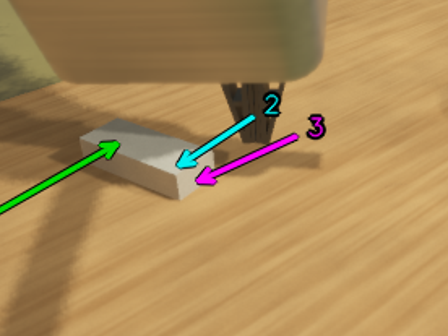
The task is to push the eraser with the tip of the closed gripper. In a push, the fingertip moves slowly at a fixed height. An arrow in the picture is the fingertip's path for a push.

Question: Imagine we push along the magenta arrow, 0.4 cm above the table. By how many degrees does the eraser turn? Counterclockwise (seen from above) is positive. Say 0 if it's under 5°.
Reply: -21
